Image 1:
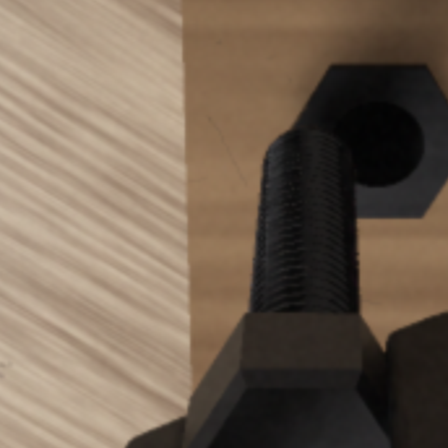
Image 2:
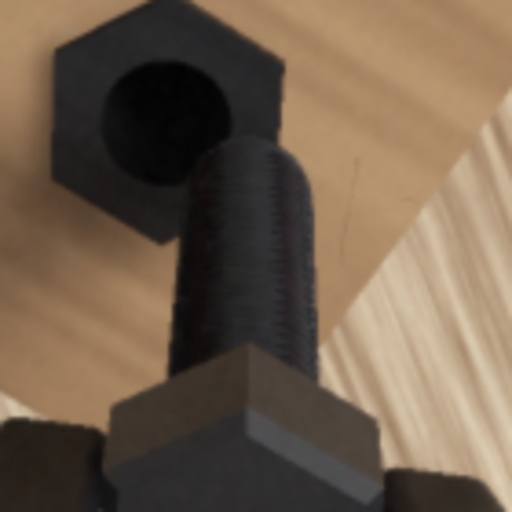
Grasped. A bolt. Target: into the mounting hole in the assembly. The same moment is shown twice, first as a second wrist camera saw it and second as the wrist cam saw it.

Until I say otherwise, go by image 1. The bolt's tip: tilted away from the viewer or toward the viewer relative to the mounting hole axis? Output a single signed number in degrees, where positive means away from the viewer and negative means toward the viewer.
1
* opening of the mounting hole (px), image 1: (377, 144)
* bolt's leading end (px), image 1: (308, 167)
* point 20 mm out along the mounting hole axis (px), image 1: (388, 255)
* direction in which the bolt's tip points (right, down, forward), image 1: [0.01, -0.32, 0.95]
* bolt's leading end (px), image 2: (248, 196)
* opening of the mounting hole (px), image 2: (166, 124)
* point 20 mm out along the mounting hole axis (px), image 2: (149, 245)
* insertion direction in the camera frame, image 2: [0.04, -0.47, 0.88]
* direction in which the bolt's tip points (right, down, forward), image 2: [0.04, -0.49, 0.87]
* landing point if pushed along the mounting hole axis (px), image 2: (248, 172)
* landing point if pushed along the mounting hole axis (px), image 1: (308, 146)
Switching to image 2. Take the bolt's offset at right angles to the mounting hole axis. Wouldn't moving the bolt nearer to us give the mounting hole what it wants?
Yes
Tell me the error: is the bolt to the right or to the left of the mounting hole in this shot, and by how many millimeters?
To the right, 5.4 millimeters
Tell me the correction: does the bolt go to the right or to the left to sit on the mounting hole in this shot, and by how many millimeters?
To the left, 5.4 millimeters
